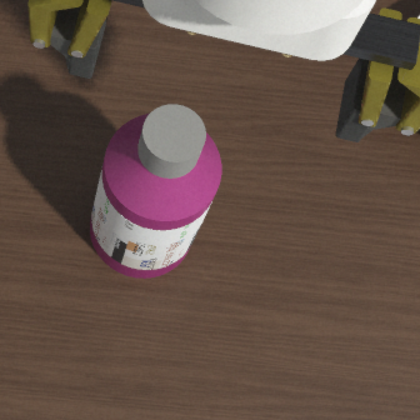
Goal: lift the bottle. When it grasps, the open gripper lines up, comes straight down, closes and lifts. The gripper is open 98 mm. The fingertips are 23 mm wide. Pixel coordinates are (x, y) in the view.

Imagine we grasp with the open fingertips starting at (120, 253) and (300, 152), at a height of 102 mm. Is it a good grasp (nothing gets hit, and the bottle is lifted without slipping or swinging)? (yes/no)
no
